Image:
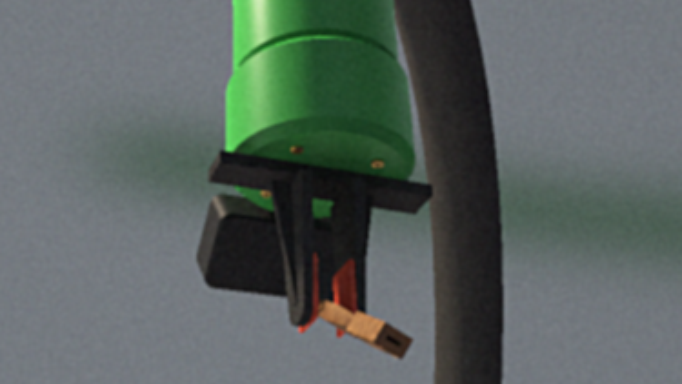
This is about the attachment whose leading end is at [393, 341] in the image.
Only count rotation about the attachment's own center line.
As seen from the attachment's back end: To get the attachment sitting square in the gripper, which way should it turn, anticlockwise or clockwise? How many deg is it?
Clockwise, 22.7 degrees
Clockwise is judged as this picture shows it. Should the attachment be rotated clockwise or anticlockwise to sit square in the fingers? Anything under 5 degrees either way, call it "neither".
Anticlockwise
